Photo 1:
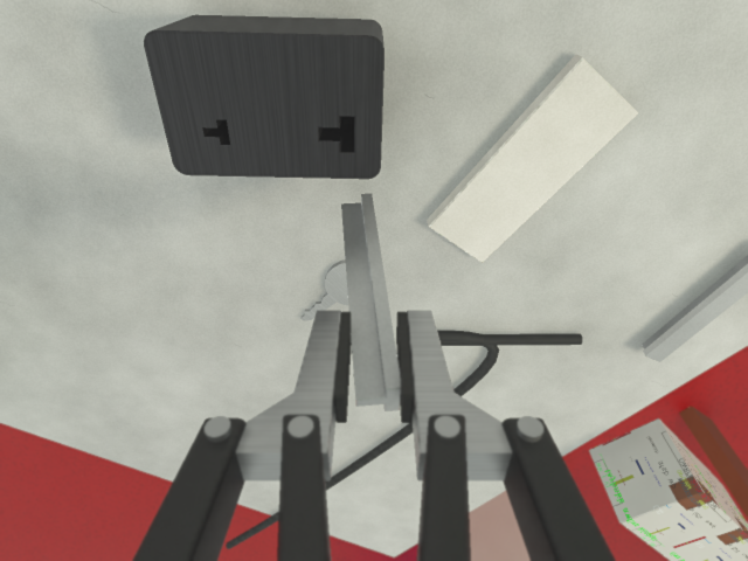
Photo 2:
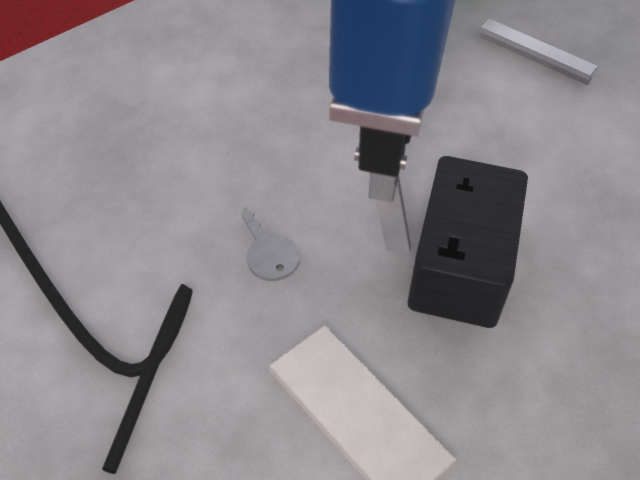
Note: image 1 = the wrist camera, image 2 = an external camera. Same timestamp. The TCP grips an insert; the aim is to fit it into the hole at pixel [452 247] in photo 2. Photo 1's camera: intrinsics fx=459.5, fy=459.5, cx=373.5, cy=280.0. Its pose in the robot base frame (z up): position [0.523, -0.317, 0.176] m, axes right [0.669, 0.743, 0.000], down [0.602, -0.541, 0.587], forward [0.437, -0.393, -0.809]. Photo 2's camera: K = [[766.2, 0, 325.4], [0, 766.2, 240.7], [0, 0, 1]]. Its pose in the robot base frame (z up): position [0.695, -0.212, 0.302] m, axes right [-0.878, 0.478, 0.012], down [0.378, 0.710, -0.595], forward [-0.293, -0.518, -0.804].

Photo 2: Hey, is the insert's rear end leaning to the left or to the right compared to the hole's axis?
Left

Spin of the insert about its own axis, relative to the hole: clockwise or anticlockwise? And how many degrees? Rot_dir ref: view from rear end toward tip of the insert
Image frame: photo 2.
Anticlockwise, 1°

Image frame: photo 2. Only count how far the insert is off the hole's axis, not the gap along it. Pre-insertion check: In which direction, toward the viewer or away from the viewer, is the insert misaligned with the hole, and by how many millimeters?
Toward the viewer, 5.8 mm

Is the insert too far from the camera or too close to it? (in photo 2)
Too close to the camera, by 5.8 mm.

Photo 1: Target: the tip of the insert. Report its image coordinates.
(356, 206)

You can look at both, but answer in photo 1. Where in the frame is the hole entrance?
(336, 135)

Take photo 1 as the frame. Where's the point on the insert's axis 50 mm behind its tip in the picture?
(369, 324)

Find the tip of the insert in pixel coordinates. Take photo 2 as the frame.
(400, 242)

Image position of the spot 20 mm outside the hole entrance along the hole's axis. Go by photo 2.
(459, 218)

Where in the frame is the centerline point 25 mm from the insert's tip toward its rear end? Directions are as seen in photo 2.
(393, 208)

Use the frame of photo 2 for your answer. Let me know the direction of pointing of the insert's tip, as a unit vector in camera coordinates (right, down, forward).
[0.18, 0.54, 0.82]

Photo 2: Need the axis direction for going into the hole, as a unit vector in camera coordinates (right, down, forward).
[-0.01, 0.59, 0.80]

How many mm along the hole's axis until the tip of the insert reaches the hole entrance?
3.8 mm

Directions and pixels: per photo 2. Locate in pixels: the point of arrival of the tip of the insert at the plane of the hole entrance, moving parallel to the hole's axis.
(399, 247)

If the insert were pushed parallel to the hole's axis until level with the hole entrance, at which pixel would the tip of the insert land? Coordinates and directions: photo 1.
(356, 201)

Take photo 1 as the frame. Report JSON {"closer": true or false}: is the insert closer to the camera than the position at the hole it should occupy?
{"closer": false}
